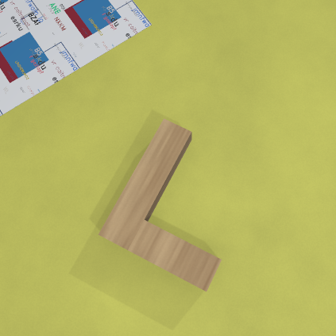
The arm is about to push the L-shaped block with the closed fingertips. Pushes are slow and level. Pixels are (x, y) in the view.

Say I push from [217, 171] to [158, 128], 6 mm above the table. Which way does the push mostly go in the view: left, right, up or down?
left

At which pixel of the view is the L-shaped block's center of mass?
[158, 210]

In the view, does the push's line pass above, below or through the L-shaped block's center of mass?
Above it

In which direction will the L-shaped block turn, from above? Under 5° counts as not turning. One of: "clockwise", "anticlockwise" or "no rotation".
anticlockwise
